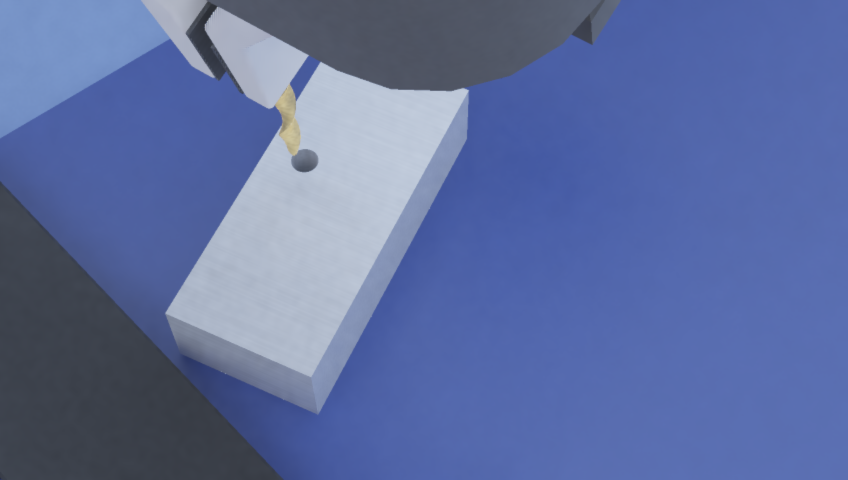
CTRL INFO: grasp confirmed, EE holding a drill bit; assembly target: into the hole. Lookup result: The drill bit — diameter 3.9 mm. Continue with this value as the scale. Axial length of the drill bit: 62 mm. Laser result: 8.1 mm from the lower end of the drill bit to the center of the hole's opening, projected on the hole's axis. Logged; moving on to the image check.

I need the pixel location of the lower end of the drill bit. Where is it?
(291, 146)
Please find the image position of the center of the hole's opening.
(304, 160)
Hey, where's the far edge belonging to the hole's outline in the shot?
(302, 149)
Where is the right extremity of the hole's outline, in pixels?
(318, 158)
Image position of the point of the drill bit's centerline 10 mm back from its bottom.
(286, 115)
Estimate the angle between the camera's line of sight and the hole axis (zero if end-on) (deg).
33
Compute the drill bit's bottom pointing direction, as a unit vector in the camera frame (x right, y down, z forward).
[0.00, 0.49, 0.87]
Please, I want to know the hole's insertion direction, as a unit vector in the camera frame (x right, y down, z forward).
[0.00, 0.49, 0.87]
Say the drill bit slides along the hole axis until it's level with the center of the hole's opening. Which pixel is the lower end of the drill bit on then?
(295, 170)
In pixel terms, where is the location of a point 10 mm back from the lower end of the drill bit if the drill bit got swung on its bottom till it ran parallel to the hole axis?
(286, 115)
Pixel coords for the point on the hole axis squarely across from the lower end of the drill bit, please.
(301, 136)
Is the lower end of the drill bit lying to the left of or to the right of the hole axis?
Left
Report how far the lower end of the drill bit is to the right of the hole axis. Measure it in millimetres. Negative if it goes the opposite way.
-2.0
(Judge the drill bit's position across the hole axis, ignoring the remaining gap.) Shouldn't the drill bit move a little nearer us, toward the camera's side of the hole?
No
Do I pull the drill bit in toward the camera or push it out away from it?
Push it out away from the camera, 1.8 mm.
